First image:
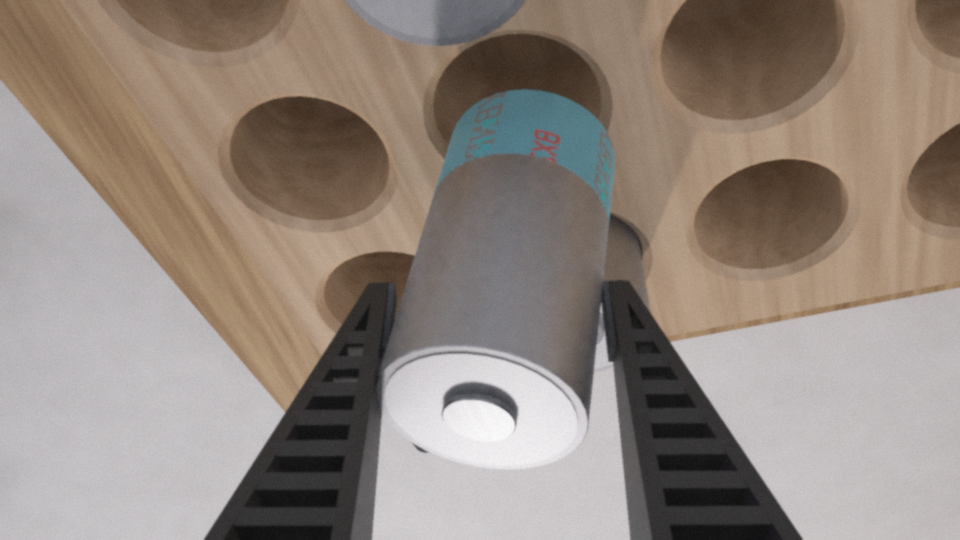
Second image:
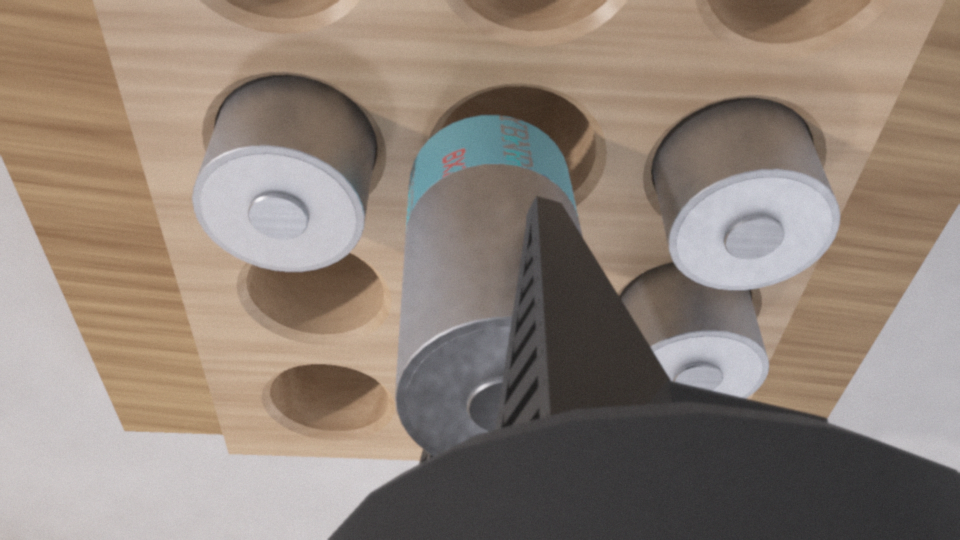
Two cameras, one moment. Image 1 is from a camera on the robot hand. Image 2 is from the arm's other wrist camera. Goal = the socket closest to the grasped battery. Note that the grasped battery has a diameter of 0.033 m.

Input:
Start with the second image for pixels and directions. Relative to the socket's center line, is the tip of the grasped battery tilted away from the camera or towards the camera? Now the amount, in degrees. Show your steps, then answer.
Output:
Tip at [489, 186]
50 mm back along its center line: [501, 352]
If it were straight, that would be at [488, 384]
The difference has a component of 29.3 px towards the camera
At about 3.73 px/mm, that's 29.3 / 3.73 = 7.9 mm
Its tail end leans asin(7.9 / 50) = 9° that way, so its tip points away from the camera
So: 9 degrees away
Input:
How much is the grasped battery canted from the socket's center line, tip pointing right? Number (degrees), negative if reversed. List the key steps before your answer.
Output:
Tip at [489, 186]
50 mm back along its center line: [501, 352]
If it were straight, that would be at [488, 384]
The difference has a component of 13.6 px right
At about 6.15 px/mm, that's 13.6 / 6.15 = 2.2 mm
Its tail end leans asin(2.2 / 50) = 3° that way, so its tip points left
So: -3
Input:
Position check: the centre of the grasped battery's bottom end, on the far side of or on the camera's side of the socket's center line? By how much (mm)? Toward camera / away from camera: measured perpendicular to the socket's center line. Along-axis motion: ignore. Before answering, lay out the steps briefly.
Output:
The second image: tip at [489, 186], socket at [516, 159]
The first image: tip at [531, 157], socket at [517, 114]
Let g be the gap along the axis, d the offset away from the second image's camera, and s the offset to the right in the second image
s ≈ -5.7 mm
In the second image it looks 5.3 mm out along the axis: 0.63 g + 0.78 d + 0.02 s = 5.3
In the first image it looks 8.6 mm out along the axis: 0.59 g - 0.27 d - 0.76 s = 8.6
Solving: g = 7.6 mm, d = 0.8 mm
So: 0.8 mm to the far side
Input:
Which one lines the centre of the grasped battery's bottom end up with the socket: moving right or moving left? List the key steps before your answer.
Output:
Tip at [489, 186], socket at [516, 159]
Gap along the axis ≈ 7.6 mm
Pushed straight in, it lands at [489, 163]
Its miss has a component of 26.9 px left
Scale that way ≈ 4.72 px/mm
Offset = 26.9 / 4.72 = 5.7 mm
So: right
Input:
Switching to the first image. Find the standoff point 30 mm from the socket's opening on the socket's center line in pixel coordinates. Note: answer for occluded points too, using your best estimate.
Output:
[521, 215]
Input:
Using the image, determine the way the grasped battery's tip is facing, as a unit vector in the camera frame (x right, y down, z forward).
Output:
[0.17, -0.73, 0.67]
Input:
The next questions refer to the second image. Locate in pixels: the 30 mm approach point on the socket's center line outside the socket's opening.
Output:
[519, 261]
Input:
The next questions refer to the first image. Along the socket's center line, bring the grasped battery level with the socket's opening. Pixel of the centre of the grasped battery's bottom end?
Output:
[530, 134]
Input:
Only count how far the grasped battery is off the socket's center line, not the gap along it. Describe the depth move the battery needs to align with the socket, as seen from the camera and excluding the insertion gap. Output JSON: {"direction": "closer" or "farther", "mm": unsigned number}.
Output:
{"direction": "closer", "mm": 5.2}
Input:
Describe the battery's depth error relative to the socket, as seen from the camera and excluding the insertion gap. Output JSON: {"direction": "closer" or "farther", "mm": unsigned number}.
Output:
{"direction": "farther", "mm": 5.2}
